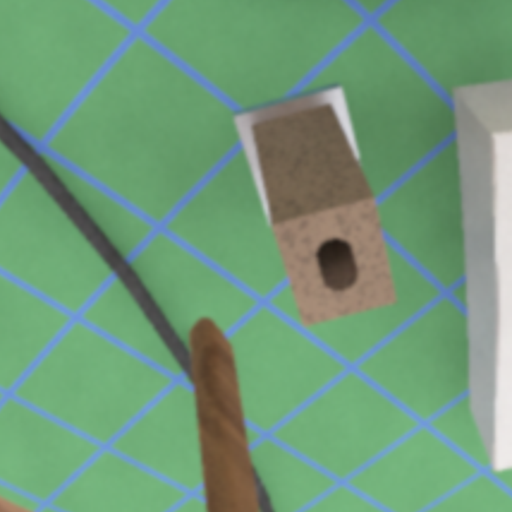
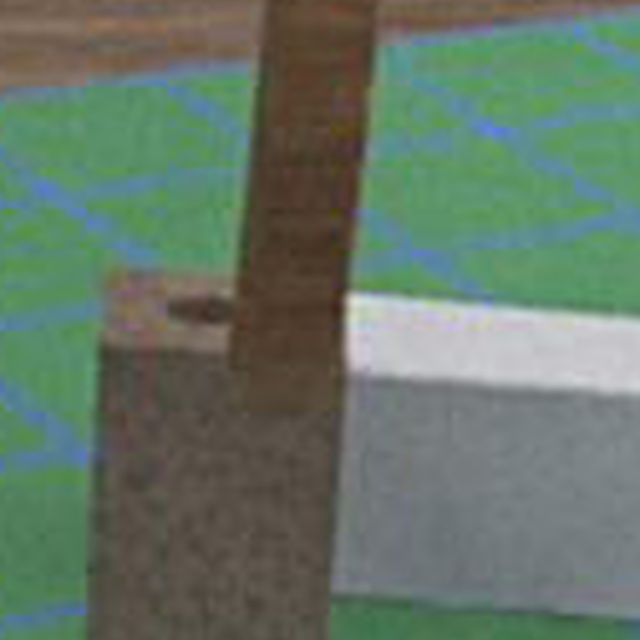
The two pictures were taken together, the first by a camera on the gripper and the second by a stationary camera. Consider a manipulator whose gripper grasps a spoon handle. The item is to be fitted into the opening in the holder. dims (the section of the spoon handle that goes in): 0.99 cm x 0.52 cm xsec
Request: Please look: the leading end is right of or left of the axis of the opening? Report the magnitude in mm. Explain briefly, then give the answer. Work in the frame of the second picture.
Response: Leading end at (278, 411), opening at (224, 312)
Gap along the axis ≈ 1.7 mm
Pushed straight in, it lands at (277, 429)
Its miss has a component of 60.1 px right
Scale that way ≈ 11.34 px/mm
Offset = 60.1 / 11.34 = 5.3 mm
Answer: right, 5.3 mm
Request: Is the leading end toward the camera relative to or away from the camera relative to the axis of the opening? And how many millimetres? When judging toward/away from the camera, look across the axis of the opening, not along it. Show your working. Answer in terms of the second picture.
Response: The second picture: leading end at (278, 411), opening at (224, 312)
The first picture: leading end at (209, 328), opening at (337, 265)
Let g be the gap along the axis, d the offset away from the second picture's camera, and s the offset to the right in the second picture
s ≈ 5.3 mm
In the second picture it looks -8.1 mm out along the axis: 0.92 g + 0.39 d = -8.1
In the first picture it looks -24.9 mm across the axis (right is positive): 1.0 d - 0.06 s = -24.9
Solving: g = 1.6 mm, d = -24.6 mm
Answer: toward, 24.6 mm
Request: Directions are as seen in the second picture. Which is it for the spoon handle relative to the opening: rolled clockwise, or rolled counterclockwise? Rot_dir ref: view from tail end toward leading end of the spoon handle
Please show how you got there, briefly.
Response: Across its leading end, its midline runs from (245, 411) to (311, 410)
Matched to the opening, that would run from (243, 408) to (312, 414)
So it's rolled about 16° counterclockwise
Answer: counterclockwise
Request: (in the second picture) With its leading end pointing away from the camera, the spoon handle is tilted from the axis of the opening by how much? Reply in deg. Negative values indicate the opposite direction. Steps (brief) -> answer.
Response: If it were straight, the spoon handle would be seen about 65° from end-on
It's seen about 68° from end-on
Its tail end leans 68 - 65 = 3° away from the camera, so its leading end points toward the camera
Answer: -3
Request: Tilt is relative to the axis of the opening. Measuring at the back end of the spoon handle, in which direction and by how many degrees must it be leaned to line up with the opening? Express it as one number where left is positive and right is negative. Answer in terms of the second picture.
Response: +2°
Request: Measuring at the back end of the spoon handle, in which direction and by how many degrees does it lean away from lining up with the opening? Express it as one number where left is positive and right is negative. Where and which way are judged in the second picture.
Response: -2°
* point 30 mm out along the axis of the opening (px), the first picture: (370, 380)
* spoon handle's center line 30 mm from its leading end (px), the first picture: (225, 455)
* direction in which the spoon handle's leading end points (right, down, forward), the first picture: [-0.10, -0.74, 0.66]
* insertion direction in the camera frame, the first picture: [-0.06, -0.73, 0.68]
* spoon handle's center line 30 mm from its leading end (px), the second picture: (315, 77)
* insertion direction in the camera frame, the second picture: [-0.10, 0.88, 0.46]
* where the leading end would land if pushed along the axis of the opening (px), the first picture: (208, 322)
